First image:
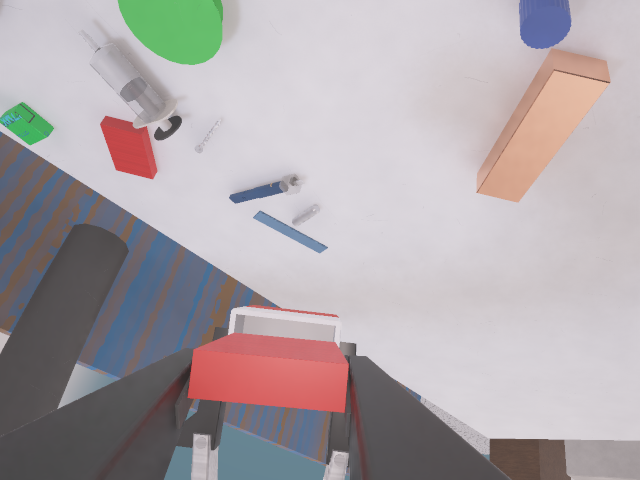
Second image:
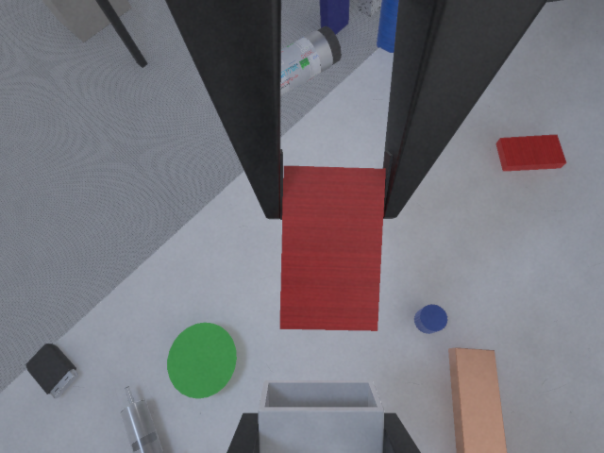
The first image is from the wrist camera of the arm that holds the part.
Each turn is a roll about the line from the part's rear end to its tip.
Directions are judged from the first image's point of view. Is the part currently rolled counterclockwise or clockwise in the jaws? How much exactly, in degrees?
clockwise, 3°
